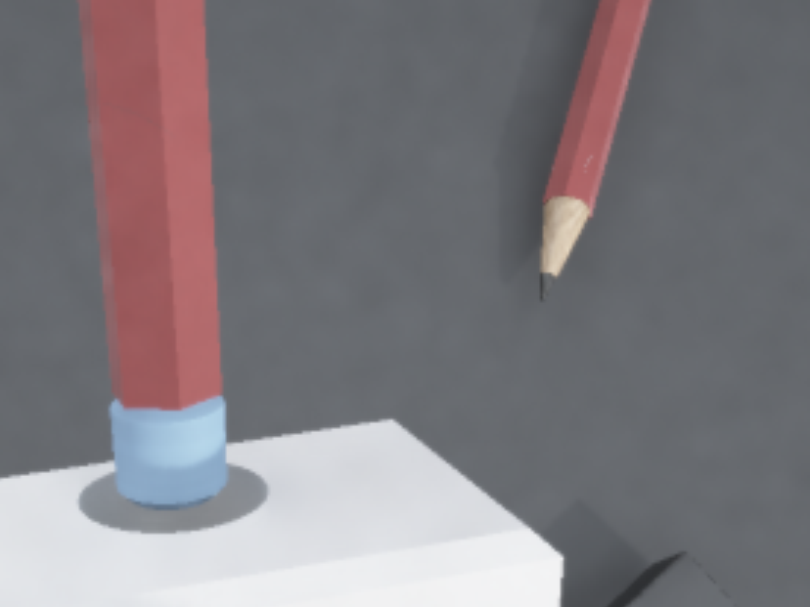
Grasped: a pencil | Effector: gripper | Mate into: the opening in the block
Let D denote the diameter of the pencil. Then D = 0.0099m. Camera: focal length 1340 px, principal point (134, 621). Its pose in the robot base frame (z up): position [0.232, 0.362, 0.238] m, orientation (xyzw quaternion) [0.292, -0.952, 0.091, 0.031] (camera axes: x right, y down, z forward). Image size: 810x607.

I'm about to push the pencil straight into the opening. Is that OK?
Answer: Yes. It's lined up and straight, so push it straight in.
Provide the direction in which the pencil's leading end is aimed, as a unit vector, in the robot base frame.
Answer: [-0.56, 0.59, -0.58]
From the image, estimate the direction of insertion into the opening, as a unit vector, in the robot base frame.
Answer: [-0.56, 0.59, -0.58]
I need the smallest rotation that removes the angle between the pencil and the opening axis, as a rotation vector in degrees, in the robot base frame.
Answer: [0, 0, 0]
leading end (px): (172, 492)
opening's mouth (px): (172, 494)
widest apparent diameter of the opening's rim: 190 px
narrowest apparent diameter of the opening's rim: 72 px
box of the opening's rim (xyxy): [78, 459, 268, 533]
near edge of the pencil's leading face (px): (173, 509)
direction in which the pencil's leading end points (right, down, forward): [0.07, 0.88, 0.46]
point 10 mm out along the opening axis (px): (165, 386)
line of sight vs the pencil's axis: 68°
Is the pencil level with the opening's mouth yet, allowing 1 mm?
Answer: yes
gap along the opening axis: 0.1 mm
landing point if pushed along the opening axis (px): (172, 494)
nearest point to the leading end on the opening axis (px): (172, 492)
